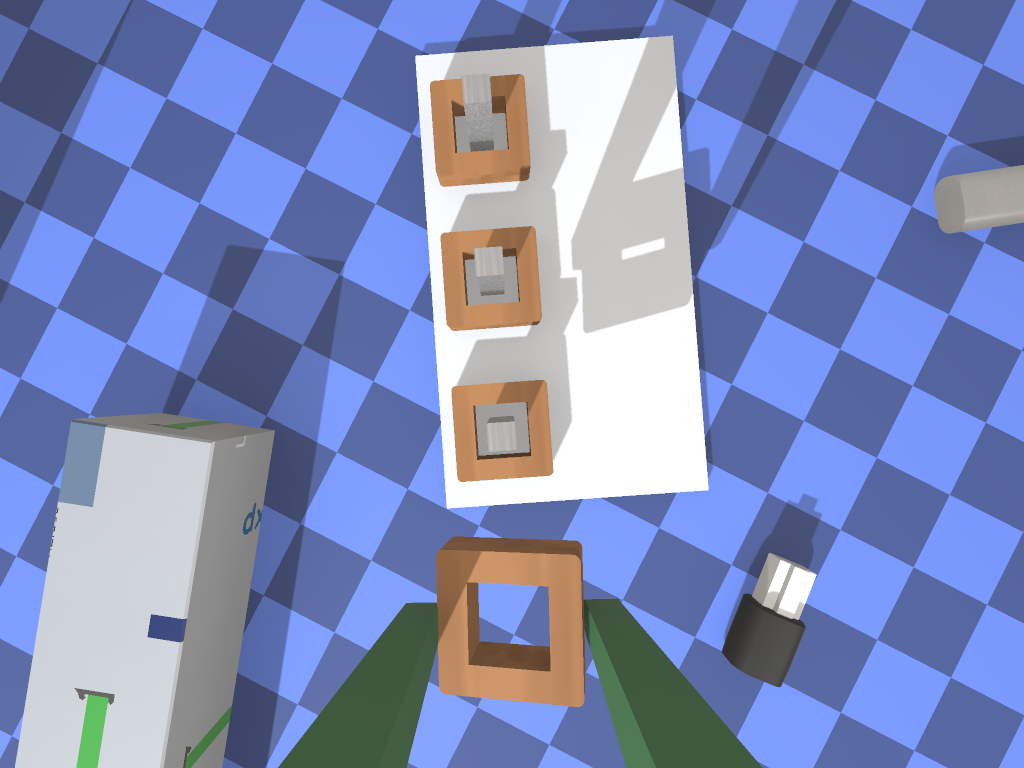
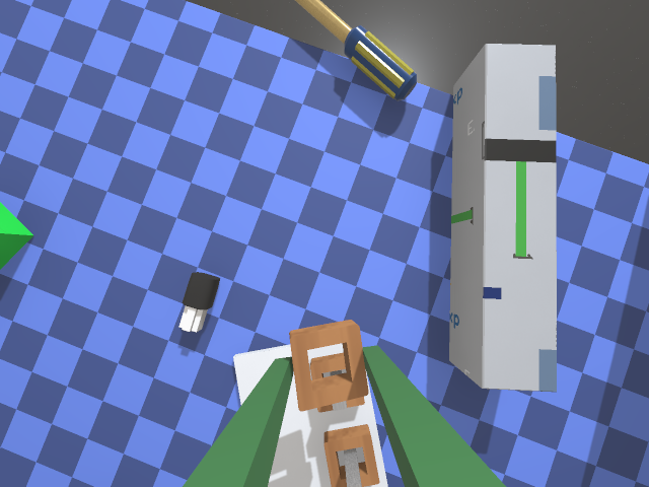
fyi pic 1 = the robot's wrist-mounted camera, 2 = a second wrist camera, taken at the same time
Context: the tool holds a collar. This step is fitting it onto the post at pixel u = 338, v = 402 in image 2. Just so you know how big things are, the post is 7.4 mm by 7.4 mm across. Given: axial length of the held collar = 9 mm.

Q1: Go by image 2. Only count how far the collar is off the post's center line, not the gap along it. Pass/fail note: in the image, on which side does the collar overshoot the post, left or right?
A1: Left
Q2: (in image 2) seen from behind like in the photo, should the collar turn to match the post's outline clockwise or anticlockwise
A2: anticlockwise
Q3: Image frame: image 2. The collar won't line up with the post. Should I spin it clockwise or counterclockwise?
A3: Spin it 3° counterclockwise.
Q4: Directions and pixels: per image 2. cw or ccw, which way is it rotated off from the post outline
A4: cw
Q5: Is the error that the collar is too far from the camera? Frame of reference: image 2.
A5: No
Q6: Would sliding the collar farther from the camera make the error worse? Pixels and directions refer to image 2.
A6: No
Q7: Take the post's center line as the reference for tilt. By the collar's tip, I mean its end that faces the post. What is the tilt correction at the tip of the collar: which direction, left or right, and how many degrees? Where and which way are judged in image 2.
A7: Right, 10°
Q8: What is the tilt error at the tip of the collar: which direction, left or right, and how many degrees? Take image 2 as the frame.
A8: Left, 10°
